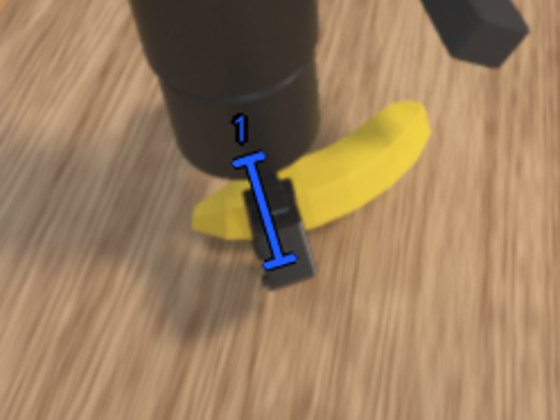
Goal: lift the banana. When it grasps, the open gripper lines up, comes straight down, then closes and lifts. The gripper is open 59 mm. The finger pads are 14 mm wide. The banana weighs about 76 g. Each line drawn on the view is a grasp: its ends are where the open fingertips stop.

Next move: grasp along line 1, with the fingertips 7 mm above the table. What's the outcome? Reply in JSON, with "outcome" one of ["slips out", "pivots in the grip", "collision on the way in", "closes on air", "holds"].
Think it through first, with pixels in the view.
Open fingertips: (248, 159) and (279, 261)
Way in: clear.
The fingers overlap it by 23 mm from their tips.
Width at the pads: 35 mm
Once gripped, the pads press on it about 5° from head-on.
Weight: about 76 g
Center of mass: (330, 175), 33 mm horizontally from the middle of where it's gripped
The pads can hold that.
Answer: {"outcome": "holds"}
